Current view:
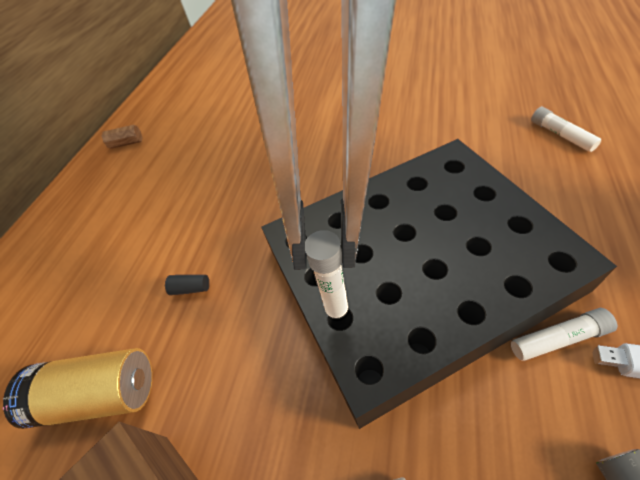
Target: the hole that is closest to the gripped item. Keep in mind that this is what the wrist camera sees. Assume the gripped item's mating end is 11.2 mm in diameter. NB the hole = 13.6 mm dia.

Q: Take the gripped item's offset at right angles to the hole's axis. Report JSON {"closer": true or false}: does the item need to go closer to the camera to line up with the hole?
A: {"closer": false}

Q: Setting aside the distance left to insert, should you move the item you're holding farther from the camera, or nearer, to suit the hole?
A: Farther

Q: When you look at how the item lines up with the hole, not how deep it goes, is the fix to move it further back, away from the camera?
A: Yes
